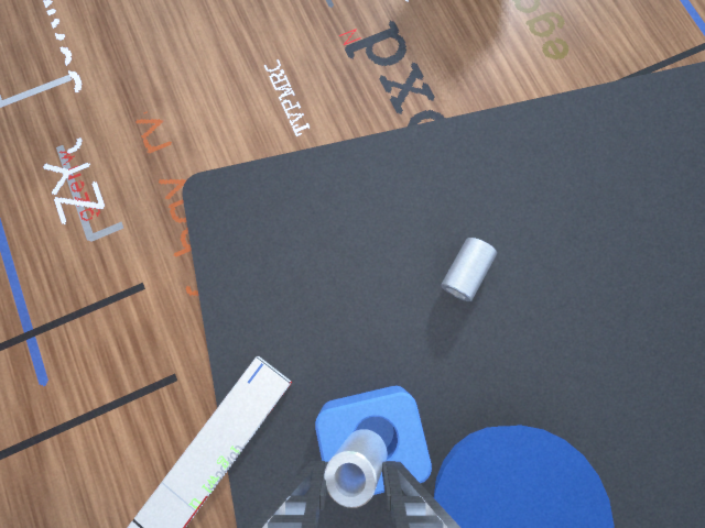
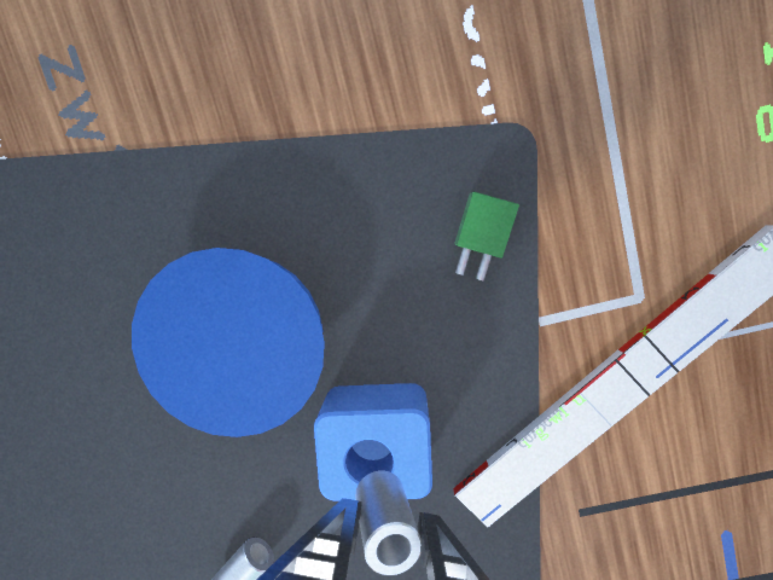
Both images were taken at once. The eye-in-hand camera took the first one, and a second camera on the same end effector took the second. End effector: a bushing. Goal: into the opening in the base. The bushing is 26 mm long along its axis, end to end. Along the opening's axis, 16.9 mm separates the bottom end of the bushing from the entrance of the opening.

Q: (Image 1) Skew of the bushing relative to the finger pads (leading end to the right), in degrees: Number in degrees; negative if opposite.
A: +11

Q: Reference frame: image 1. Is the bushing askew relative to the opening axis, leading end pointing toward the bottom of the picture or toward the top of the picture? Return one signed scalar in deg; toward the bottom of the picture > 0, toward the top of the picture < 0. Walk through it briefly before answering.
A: Leading end at (365, 452)
20 mm back along its center line: (353, 473)
If it were straight, that would be at (366, 470)
The difference has a component of 3.4 px toward the bottom of the picture
At about 3.55 px/mm, that's 3.4 / 3.55 = 1.0 mm
Its rear end leans asin(1.0 / 20) = 3° that way, so its leading end points toward the top of the picture
=> -3

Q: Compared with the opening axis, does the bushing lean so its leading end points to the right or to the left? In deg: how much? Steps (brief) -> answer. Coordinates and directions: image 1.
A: Leading end at (365, 452)
20 mm back along its center line: (353, 473)
If it were straight, that would be at (366, 470)
The difference has a component of 12.9 px to the left
At about 3.3 px/mm, that's 12.9 / 3.3 = 3.9 mm
Its rear end leans asin(3.9 / 20) = 11° that way, so its leading end points to the right
=> right, 11 degrees

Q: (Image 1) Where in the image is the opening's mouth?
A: (375, 440)

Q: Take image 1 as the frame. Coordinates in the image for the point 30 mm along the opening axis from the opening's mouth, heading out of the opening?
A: (380, 462)

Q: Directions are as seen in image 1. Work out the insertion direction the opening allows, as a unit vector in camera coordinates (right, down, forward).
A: [0.01, 0.19, 0.98]

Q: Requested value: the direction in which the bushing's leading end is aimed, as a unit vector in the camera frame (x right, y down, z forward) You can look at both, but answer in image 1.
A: [0.20, 0.13, 0.97]

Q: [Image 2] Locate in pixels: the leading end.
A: (379, 493)

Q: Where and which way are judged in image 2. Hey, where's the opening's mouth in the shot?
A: (369, 463)

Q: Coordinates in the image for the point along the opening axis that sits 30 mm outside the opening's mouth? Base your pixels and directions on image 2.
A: (361, 519)

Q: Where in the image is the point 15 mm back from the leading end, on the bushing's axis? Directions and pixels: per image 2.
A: (387, 524)

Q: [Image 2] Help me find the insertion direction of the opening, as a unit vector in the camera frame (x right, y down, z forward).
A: [0.04, -0.16, 0.99]

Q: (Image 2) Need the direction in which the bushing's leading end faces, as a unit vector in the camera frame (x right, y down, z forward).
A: [-0.16, -0.15, 0.98]

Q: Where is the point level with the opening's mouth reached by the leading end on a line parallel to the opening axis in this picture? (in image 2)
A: (382, 464)

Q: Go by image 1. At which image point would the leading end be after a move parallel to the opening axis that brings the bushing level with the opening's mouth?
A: (364, 441)
